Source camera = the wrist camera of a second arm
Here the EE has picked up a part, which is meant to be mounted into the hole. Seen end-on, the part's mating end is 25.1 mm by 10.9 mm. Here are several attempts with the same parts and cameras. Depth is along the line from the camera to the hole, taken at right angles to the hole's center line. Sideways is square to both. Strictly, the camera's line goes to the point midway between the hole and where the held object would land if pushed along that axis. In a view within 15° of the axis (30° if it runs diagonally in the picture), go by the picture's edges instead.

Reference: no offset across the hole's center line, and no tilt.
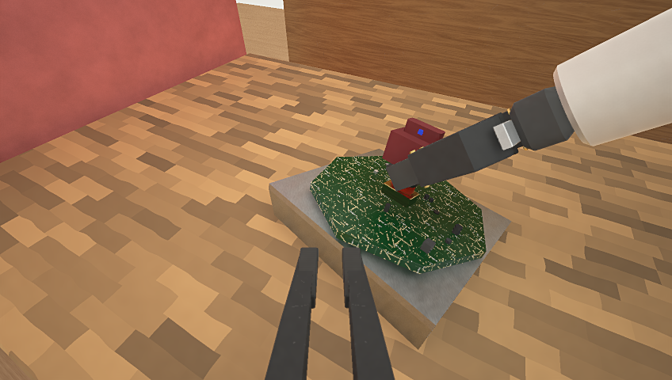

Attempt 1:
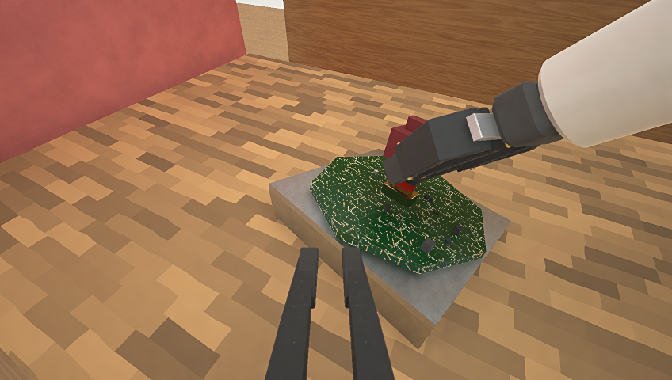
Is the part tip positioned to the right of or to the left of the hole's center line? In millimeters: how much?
0.0 mm

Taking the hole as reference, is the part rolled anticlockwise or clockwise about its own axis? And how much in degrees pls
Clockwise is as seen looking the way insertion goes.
0°

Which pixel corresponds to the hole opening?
(401, 188)

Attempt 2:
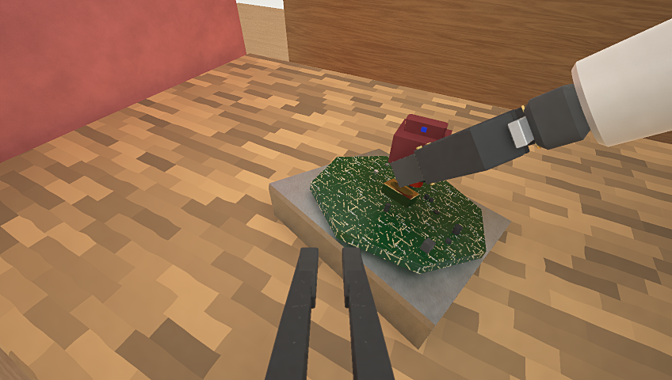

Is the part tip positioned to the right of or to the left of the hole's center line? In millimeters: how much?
5.3 mm right

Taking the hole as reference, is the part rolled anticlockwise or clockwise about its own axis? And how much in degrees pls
19° anticlockwise

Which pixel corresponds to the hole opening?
(401, 188)

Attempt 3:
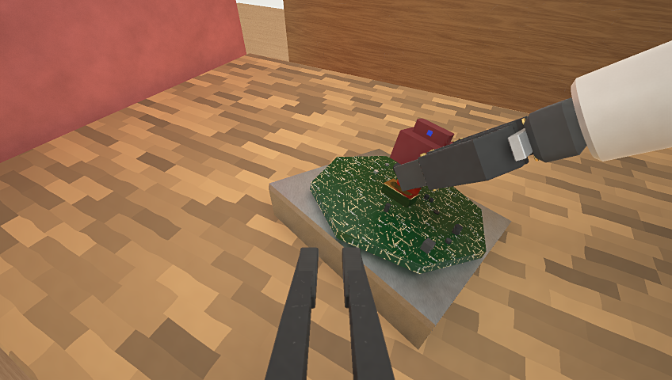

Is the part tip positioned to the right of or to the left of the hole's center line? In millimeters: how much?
5.0 mm right

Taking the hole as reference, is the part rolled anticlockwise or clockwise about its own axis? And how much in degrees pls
0°

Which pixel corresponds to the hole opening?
(401, 188)

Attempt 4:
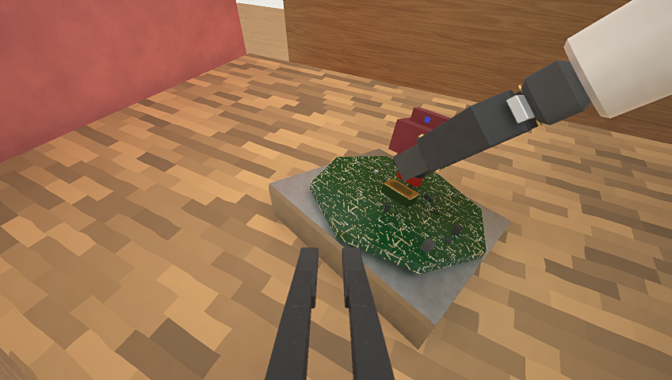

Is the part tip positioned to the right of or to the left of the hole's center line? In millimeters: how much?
3.6 mm right

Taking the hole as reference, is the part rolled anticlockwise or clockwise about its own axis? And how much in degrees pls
0°

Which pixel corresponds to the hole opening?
(401, 188)

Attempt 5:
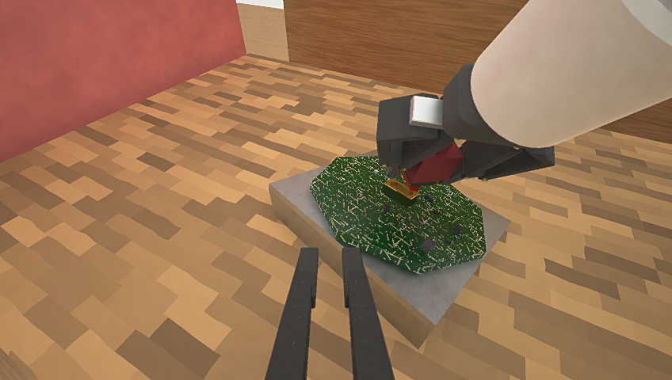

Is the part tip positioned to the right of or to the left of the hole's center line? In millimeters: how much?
5.9 mm right

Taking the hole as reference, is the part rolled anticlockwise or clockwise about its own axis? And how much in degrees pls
32° clockwise

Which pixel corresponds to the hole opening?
(401, 188)

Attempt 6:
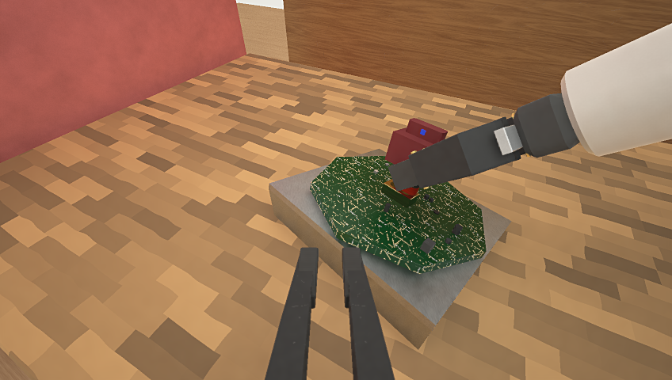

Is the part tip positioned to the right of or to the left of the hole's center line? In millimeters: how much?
3.5 mm right

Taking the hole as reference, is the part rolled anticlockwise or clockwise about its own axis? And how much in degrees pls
0°

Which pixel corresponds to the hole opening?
(401, 188)

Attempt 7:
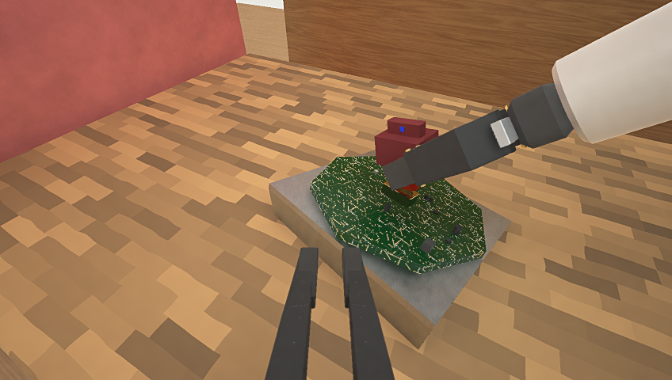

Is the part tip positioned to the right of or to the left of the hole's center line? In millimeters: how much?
4.0 mm right

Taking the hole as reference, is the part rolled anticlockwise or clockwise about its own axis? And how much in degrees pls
0°

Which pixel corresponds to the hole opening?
(401, 188)
